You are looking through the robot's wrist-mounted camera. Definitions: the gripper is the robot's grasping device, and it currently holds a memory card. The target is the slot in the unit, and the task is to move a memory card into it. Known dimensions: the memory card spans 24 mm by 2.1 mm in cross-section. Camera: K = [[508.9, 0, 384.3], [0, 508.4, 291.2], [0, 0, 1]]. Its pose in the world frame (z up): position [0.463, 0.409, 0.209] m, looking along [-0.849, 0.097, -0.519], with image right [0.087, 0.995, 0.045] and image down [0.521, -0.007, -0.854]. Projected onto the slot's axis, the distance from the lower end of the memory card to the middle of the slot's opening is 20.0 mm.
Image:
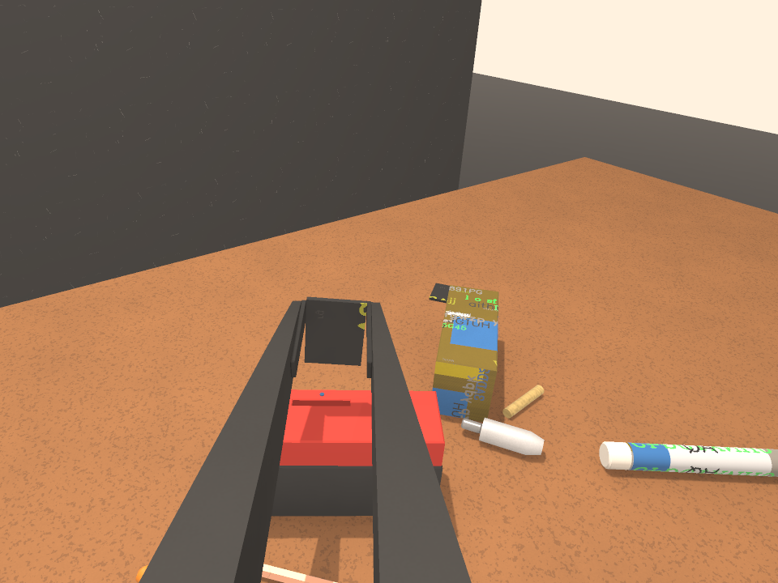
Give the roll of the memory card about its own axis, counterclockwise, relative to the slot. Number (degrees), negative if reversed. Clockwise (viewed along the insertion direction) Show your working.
Across its leading end, its midline runs from (304, 361) to (360, 364)
Matched to the slot, that would run from (304, 361) to (360, 364)
So it's rolled about 0°
Answer: 0

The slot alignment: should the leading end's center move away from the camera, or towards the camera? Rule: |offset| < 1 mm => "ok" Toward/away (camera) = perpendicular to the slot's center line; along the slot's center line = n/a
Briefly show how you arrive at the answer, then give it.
Leading end at (332, 362), slot at (321, 402)
Gap along the axis ≈ 20.0 mm
Pushed straight in, it lands at (333, 397)
Its miss has a component of 4.2 px away from the camera
Scale that way ≈ 1.57 px/mm
Offset = 4.2 / 1.57 = 2.7 mm
Answer: Towards

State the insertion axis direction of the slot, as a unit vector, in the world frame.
[0.00, 0.00, -1.00]

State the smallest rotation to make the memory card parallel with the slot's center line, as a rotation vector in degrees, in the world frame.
[4, 0, 0]

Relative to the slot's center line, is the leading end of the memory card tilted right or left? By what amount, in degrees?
Left, 4 degrees

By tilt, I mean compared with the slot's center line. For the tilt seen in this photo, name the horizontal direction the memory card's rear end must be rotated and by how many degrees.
Left, 4°

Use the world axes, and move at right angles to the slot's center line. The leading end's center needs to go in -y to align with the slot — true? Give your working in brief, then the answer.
Move right ≈ -5.3 mm, along [-0.02, 1.00, 0.00]
Move away from the camera ≈ -2.7 mm, along [-1.00, -0.02, 0.00]
y: -5.3 × 1.0 + -2.7 × -0.02 = -5.2 mm
Answer: Yes
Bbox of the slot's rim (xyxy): [291, 399, 350, 405]
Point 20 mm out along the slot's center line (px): (320, 367)
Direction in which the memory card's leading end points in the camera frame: [-0.11, 0.85, 0.51]
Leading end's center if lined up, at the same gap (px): (320, 367)
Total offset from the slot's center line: 6.0 mm
